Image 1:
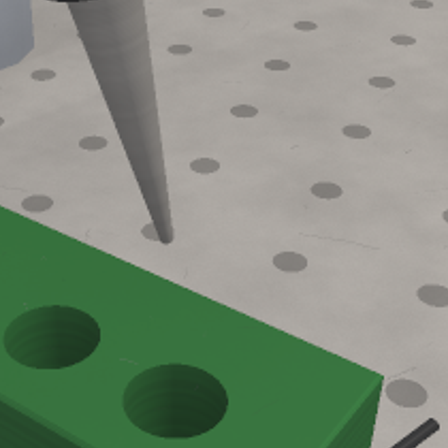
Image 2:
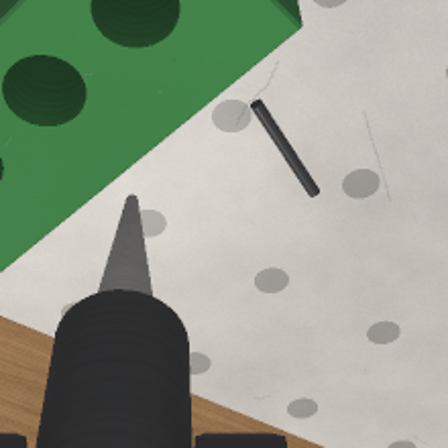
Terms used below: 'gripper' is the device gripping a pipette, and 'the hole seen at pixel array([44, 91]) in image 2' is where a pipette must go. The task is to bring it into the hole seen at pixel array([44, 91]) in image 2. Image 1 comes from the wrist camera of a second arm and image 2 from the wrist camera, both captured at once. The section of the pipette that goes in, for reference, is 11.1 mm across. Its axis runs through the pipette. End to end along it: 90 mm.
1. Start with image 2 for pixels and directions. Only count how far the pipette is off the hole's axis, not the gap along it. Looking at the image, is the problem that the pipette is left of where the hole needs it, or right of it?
It's right of it.
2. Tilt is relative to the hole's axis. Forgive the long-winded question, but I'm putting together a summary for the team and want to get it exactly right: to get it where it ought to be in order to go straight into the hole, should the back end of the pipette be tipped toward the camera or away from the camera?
Away
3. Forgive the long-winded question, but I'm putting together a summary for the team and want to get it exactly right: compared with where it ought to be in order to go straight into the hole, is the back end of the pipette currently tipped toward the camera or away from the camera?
Toward
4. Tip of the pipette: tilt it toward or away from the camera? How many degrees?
Toward, 12°
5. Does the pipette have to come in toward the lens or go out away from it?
in
